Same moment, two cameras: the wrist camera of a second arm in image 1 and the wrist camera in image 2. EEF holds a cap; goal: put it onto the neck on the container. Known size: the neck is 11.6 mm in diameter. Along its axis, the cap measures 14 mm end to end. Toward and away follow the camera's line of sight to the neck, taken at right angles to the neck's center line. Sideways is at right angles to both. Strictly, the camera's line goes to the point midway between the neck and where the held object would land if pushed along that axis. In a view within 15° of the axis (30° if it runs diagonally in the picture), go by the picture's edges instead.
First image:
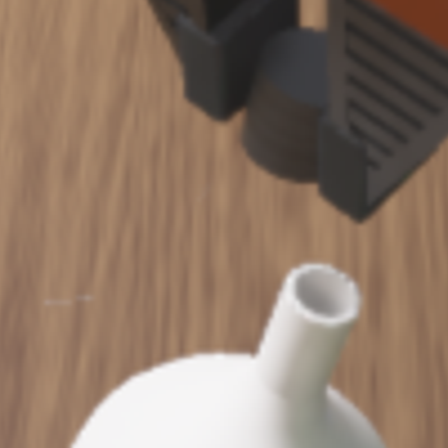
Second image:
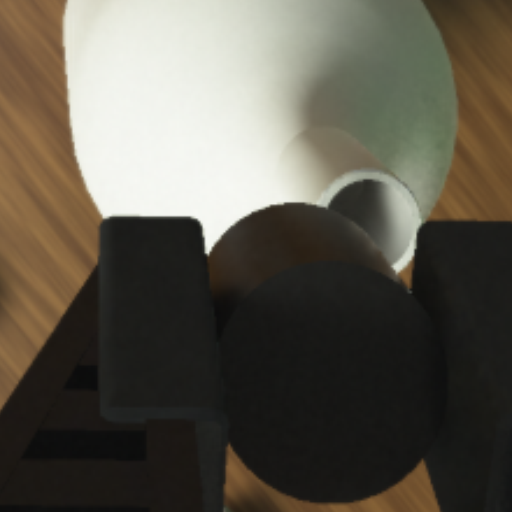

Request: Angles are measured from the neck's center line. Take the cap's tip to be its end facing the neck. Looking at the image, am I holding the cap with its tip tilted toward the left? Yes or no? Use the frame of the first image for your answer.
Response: No

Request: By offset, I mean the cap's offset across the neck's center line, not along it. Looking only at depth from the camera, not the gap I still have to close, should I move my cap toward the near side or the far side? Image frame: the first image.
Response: Toward the near side.

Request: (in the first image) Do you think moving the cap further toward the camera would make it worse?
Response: No

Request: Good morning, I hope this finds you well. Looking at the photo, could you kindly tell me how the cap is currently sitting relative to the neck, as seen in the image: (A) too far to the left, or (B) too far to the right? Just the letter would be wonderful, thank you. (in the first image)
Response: A

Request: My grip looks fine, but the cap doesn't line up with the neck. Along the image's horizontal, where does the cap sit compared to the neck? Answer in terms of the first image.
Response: To the left of it.

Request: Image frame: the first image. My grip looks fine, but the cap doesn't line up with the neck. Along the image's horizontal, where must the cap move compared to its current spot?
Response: To the right of it.

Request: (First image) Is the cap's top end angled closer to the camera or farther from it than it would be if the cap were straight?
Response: It's angled farther from the camera.
